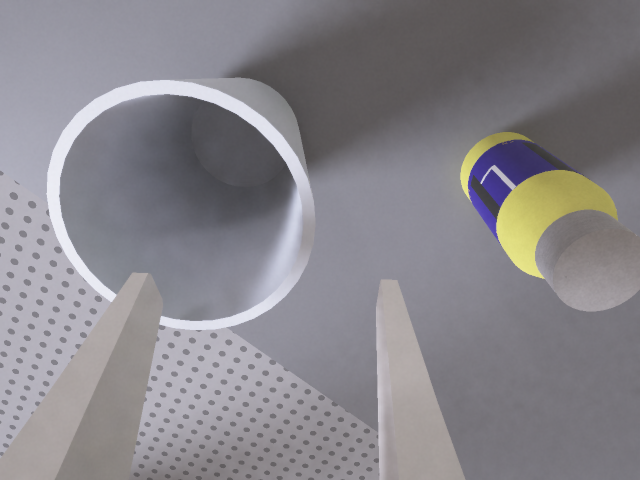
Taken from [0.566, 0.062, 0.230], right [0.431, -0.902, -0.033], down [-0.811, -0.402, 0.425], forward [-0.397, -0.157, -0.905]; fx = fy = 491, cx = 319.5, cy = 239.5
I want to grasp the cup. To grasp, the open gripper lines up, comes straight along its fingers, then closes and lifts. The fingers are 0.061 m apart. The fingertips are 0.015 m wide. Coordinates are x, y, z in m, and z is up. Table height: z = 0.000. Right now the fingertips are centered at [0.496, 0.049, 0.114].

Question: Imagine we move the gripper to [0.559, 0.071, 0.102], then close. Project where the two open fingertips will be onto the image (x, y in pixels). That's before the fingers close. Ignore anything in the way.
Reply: [163, 22] and [418, 26]

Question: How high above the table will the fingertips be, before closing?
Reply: 0.102 m

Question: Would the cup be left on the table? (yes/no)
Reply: yes

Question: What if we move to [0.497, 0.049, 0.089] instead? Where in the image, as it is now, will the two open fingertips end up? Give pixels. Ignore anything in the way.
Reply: [184, 242] and [374, 247]

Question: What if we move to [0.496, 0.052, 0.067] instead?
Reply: [192, 215] and [362, 219]

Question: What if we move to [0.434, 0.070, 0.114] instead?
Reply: [37, 410] and [228, 417]

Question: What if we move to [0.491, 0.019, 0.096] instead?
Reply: [260, 305] and [450, 311]
